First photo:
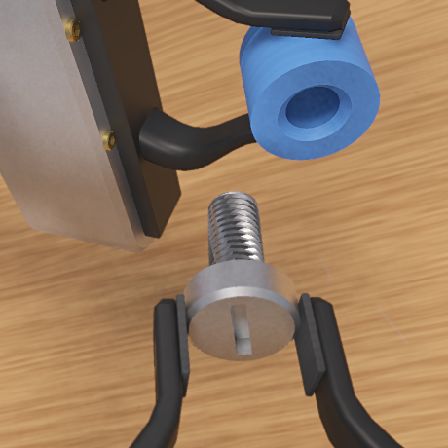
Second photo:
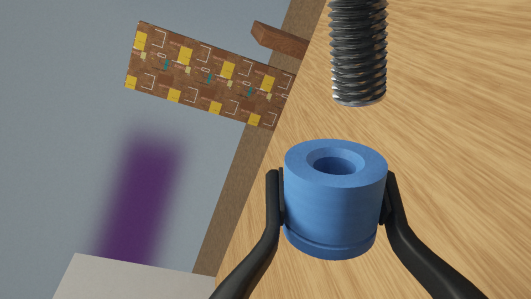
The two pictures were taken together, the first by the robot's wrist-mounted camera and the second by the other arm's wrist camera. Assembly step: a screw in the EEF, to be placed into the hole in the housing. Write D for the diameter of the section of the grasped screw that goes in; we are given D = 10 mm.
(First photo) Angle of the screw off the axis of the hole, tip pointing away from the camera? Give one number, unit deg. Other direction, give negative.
9

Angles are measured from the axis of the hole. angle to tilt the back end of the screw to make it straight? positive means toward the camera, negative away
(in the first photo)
-9°

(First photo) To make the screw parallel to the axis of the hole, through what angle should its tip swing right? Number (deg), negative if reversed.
-2

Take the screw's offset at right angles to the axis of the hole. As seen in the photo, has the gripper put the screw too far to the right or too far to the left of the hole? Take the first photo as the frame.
It has put it too far to the left.

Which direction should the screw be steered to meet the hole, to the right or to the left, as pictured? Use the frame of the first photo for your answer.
It should be steered to the right.
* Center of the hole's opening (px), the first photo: (314, 114)
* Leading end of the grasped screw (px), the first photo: (232, 209)
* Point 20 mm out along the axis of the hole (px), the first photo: (332, 182)
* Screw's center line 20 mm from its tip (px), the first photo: (238, 285)
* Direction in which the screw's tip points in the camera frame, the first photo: [0.07, -0.72, 0.69]
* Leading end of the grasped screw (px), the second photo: (359, 96)
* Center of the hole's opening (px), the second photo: (335, 160)
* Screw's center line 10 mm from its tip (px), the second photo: (358, 42)
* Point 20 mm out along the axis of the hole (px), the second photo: (342, 86)
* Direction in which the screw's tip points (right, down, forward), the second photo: [0.14, 0.86, 0.49]
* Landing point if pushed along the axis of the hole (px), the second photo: (345, 203)
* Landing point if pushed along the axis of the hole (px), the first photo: (221, 126)

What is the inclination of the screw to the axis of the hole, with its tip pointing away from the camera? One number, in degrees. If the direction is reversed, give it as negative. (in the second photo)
5

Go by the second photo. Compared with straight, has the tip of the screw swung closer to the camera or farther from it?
farther
